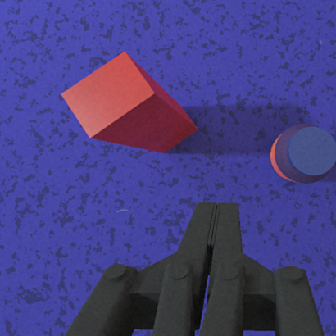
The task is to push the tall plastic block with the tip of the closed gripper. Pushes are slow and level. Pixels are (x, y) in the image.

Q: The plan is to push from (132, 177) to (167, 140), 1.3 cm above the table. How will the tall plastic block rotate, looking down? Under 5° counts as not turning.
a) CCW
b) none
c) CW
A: a
